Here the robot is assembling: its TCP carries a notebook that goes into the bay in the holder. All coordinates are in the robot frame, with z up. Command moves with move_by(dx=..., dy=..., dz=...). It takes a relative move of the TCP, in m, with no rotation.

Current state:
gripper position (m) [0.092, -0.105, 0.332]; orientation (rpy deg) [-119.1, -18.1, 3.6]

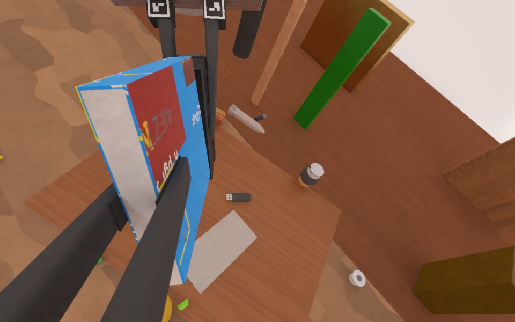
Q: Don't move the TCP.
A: move_by(dx=0.000, dy=0.000, dz=0.000)
